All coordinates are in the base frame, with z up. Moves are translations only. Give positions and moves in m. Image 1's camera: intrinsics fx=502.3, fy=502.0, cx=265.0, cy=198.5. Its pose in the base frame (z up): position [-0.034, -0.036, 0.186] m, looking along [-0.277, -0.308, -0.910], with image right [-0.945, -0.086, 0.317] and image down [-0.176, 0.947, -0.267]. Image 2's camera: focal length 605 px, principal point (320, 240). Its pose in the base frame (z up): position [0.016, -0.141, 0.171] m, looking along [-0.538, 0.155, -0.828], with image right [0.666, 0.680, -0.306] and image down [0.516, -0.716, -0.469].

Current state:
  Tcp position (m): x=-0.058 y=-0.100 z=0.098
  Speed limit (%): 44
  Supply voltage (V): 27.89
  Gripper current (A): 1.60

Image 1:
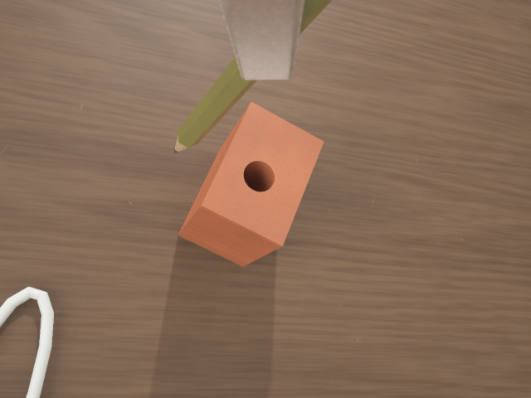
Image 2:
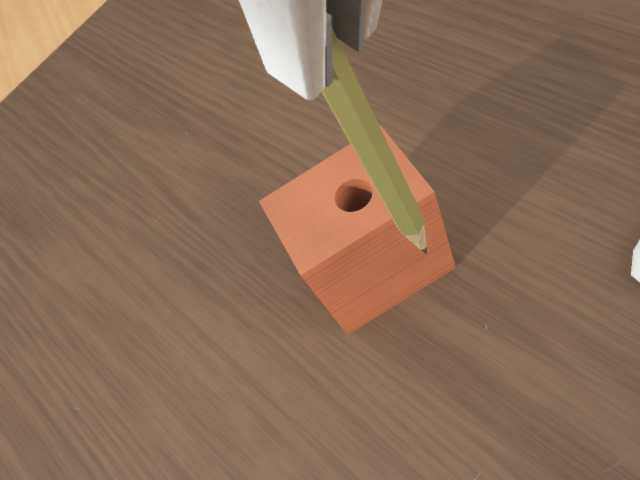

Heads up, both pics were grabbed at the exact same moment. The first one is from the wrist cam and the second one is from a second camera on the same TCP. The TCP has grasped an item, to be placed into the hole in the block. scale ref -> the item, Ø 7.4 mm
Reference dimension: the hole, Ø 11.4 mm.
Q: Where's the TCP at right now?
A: x=-0.058 y=-0.100 z=0.098
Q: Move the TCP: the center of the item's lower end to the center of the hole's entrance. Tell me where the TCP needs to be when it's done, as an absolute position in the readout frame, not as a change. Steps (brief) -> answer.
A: Now at x=-0.058 y=-0.100 z=0.098
Move by x=-0.030 y=0.002 z=-0.001
x: -0.058 - 0.030 = -0.088
y: -0.100 + 0.002 = -0.098
z: 0.098 - 0.001 = 0.097
=> x=-0.088 y=-0.098 z=0.097
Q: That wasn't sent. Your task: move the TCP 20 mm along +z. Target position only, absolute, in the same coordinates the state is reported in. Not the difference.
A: x=-0.058 y=-0.100 z=0.118
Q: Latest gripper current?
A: 1.60 A
